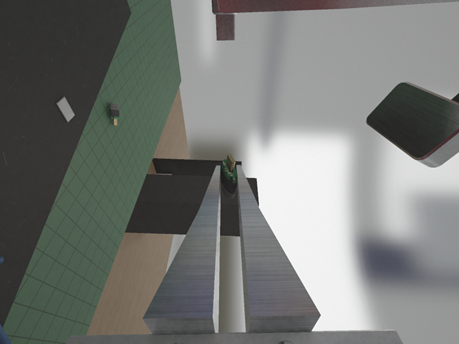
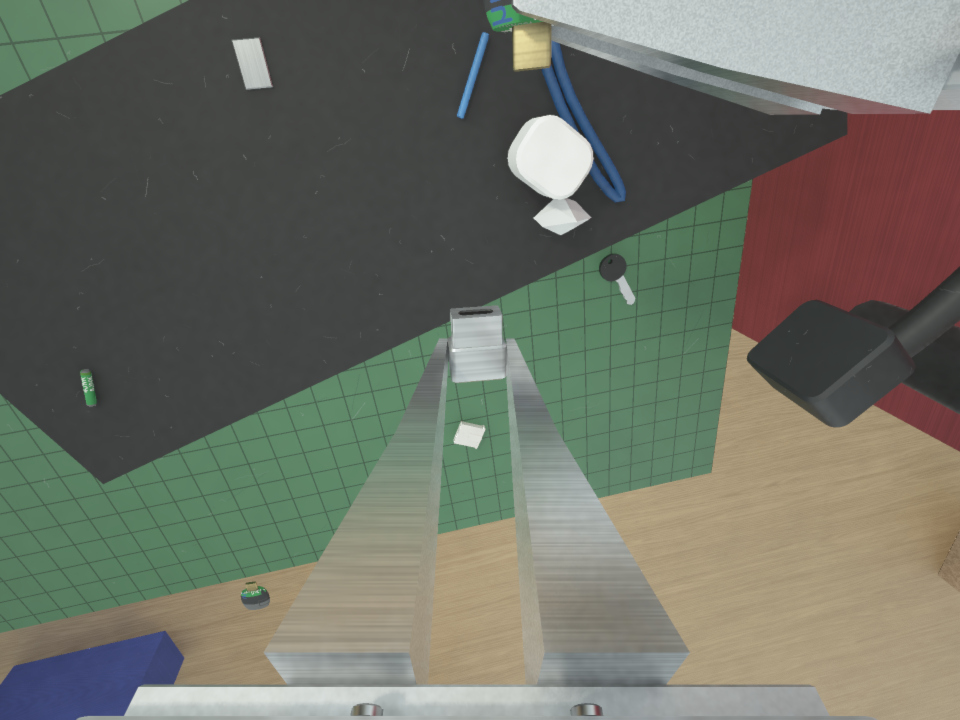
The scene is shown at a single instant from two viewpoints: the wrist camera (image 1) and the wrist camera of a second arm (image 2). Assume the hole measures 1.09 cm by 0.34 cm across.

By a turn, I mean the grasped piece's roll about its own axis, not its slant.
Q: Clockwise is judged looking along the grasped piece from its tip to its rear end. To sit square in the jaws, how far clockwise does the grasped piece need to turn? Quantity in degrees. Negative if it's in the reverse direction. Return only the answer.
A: 21

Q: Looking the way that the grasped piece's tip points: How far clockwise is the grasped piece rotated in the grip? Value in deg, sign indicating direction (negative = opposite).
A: 21

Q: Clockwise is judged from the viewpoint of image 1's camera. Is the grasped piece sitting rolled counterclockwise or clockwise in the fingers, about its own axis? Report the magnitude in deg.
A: counterclockwise, 21 degrees
